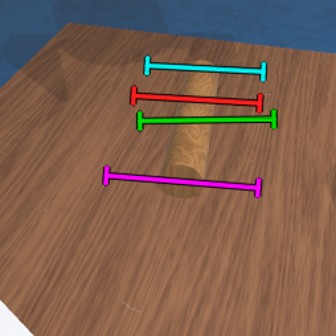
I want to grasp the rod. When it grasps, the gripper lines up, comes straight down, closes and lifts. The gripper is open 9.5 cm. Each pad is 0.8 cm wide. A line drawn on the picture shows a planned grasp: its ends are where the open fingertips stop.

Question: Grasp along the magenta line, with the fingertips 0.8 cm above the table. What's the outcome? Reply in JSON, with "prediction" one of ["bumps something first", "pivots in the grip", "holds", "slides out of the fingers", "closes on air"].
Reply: {"prediction": "holds"}
